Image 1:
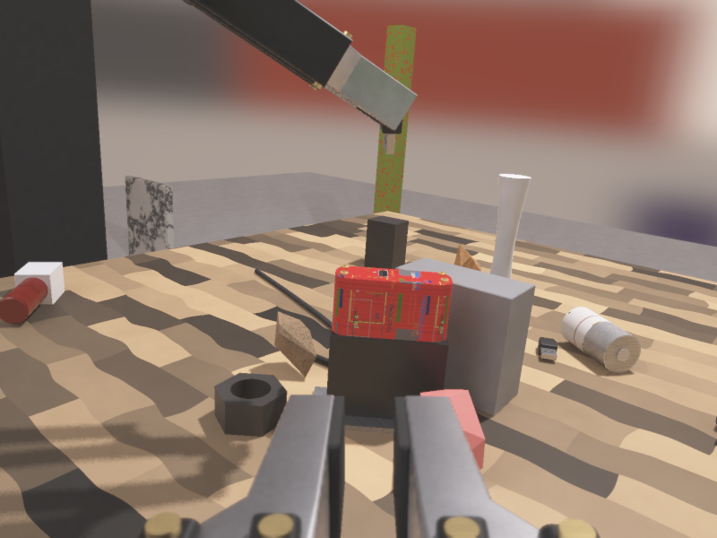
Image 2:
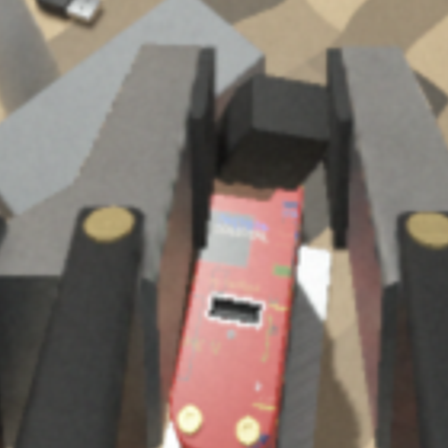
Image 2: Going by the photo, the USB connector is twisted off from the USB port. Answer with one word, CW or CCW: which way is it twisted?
CCW
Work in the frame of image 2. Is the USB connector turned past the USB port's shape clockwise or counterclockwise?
counterclockwise
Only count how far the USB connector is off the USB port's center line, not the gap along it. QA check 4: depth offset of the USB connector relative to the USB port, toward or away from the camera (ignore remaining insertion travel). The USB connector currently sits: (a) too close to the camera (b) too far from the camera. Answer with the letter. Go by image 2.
a
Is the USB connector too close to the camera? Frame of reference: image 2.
Yes.
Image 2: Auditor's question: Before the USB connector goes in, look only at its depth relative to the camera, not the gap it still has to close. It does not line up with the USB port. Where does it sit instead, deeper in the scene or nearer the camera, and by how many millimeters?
Nearer the camera, 3 mm
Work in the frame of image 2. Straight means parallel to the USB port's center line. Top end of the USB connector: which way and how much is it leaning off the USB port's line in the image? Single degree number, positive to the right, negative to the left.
17.0°
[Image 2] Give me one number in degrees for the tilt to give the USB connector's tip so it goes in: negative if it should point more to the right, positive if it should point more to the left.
-17.0°
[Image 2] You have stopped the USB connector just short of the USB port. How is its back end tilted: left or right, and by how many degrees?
Right, 17.0°
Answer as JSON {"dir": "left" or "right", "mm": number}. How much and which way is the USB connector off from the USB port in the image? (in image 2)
{"dir": "right", "mm": 2}
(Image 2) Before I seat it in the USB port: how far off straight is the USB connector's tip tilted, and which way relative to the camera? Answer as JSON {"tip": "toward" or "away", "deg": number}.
{"tip": "away", "deg": 4.6}
